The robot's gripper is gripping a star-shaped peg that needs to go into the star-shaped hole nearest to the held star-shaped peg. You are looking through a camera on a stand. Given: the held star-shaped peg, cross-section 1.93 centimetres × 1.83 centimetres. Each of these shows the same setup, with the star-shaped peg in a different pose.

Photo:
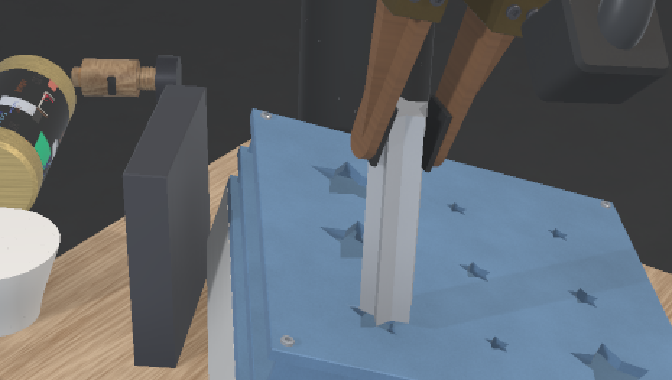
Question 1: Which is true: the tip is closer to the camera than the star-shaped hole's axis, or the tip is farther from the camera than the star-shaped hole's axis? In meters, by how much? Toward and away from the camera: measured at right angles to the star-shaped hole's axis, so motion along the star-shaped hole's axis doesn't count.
farther, 0.001 m
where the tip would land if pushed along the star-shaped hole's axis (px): [384, 318]

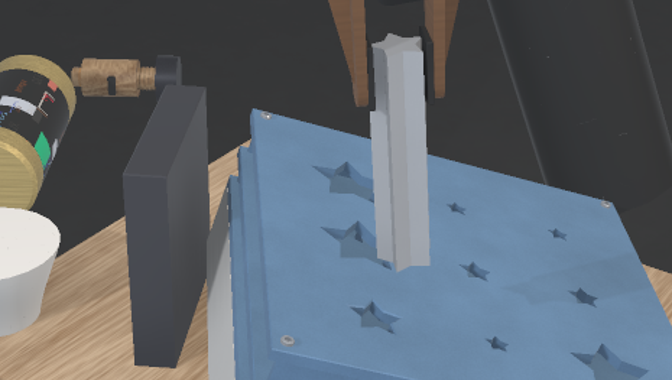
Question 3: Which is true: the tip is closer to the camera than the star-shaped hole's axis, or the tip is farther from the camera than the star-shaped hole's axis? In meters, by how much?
closer, 0.001 m
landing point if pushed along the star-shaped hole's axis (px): [380, 319]

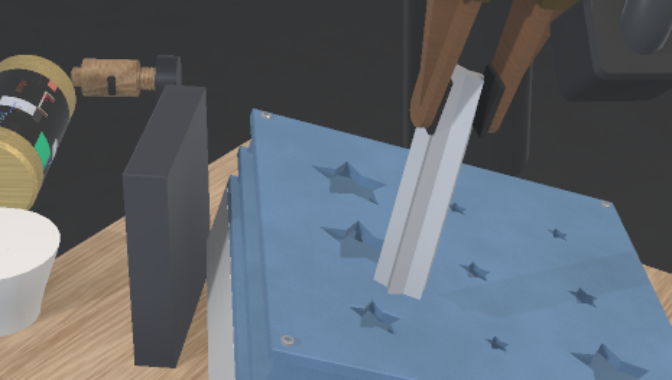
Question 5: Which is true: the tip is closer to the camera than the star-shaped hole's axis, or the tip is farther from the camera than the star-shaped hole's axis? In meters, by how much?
farther, 0.003 m
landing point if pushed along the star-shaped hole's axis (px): [388, 317]

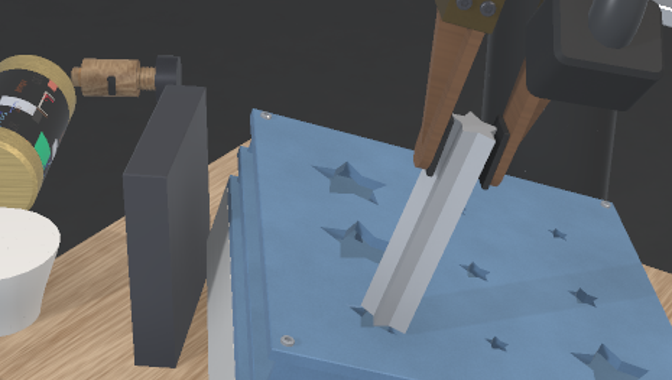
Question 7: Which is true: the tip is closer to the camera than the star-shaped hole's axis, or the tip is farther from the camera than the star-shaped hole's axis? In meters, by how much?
farther, 0.001 m
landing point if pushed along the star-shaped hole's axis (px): [385, 319]
